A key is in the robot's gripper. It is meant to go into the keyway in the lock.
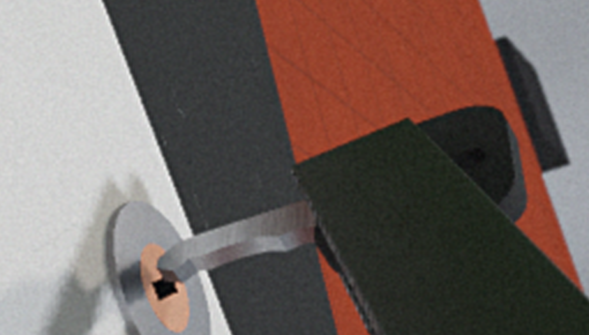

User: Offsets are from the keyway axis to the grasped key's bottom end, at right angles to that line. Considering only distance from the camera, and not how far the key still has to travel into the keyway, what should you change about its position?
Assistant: Move it farther from the camera

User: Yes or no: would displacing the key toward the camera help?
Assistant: No

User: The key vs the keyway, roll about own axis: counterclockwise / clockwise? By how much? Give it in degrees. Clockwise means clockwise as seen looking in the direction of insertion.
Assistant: Counterclockwise, 32 degrees

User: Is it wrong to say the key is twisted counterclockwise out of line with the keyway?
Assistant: No

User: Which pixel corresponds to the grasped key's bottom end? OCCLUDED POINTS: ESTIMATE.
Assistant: x=161, y=269

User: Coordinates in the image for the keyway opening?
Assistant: x=164, y=287

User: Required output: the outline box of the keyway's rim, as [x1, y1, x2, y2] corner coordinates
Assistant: [150, 273, 178, 301]

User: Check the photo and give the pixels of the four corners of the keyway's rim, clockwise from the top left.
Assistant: x=150, y=282, x=171, y=273, x=178, y=292, x=158, y=301

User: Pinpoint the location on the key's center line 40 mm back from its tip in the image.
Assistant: x=459, y=174

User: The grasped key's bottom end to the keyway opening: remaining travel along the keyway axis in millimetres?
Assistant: 2 mm

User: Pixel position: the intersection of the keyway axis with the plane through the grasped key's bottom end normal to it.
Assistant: x=175, y=284

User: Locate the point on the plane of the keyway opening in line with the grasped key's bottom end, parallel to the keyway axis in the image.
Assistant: x=151, y=272
